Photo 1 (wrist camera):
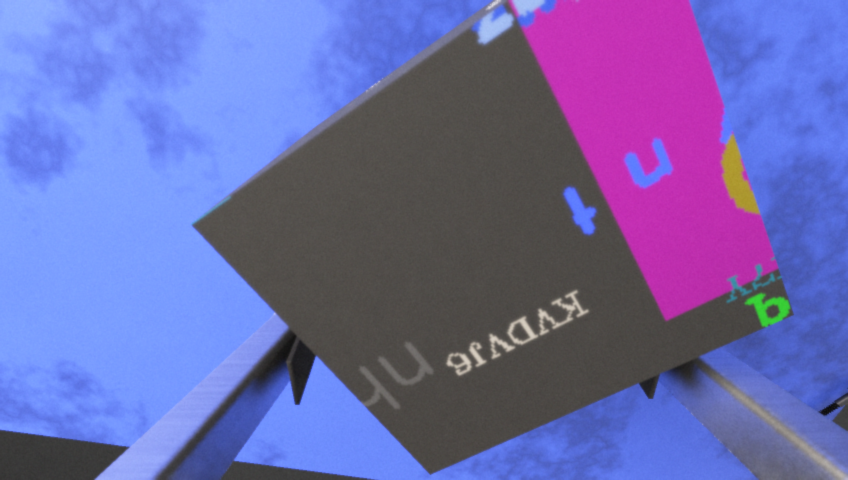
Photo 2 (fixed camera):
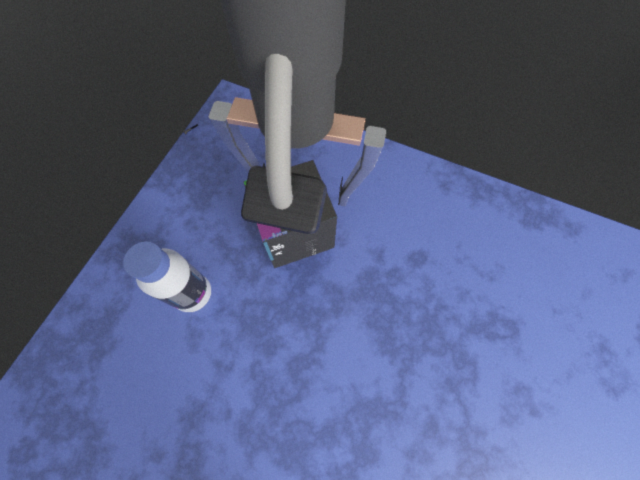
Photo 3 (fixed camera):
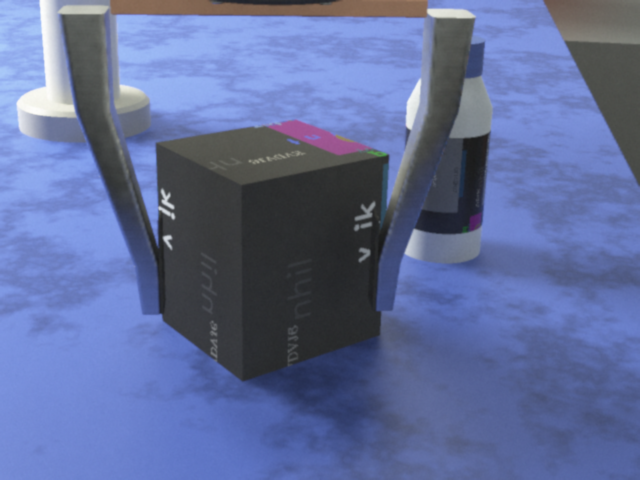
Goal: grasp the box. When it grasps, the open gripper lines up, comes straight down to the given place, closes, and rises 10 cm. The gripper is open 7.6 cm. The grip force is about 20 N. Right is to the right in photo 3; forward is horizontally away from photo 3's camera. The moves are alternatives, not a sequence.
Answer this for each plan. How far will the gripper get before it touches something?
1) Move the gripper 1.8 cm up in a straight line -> All the way
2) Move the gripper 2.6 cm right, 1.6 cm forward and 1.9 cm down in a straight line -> About 1.9 cm
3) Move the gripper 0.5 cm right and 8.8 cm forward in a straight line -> About 1.6 cm
